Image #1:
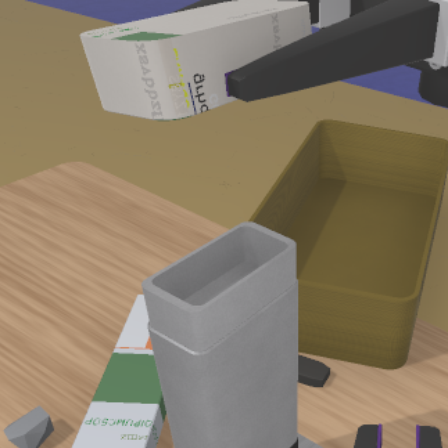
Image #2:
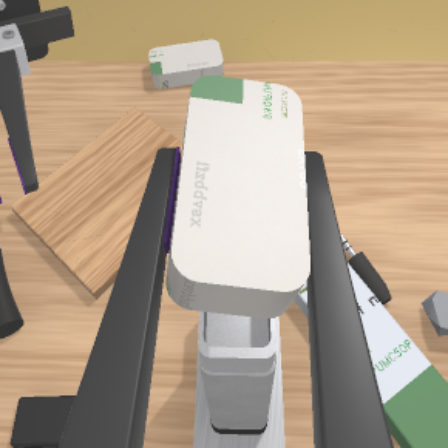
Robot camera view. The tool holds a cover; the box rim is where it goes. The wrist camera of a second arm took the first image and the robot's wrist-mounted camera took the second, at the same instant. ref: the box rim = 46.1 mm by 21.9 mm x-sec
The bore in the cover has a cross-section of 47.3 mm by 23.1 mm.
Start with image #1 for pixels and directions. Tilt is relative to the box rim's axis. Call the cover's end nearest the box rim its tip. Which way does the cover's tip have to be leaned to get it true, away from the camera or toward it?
Away
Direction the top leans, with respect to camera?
Away from the camera.
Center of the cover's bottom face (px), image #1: (216, 87)
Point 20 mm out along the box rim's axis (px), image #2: (236, 247)
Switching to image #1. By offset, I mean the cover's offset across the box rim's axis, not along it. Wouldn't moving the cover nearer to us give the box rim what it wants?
Yes
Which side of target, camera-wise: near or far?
Far.
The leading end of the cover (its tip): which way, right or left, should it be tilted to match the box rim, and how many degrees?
Left, 7°
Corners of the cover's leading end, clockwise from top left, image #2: (186, 110), (286, 123), (292, 322), (162, 307)
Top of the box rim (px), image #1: (223, 262)
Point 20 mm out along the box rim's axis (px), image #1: (217, 202)
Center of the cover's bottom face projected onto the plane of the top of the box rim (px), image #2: (235, 285)
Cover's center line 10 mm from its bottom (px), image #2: (240, 181)
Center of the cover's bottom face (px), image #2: (233, 203)
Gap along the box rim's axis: 50.4 mm
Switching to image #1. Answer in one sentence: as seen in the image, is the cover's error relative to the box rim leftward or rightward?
Its error is rightward.
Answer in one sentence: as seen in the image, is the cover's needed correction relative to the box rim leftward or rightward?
Its needed correction is leftward.
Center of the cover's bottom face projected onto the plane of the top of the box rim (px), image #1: (231, 258)
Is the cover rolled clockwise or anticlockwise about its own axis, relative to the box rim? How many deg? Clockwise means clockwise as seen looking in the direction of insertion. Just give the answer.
Clockwise, 2°
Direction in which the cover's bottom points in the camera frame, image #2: [-0.14, 0.66, 0.74]
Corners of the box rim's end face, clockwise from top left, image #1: (136, 284), (247, 219), (300, 243), (194, 315)
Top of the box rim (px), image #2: (237, 276)
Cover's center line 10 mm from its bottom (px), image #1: (207, 42)
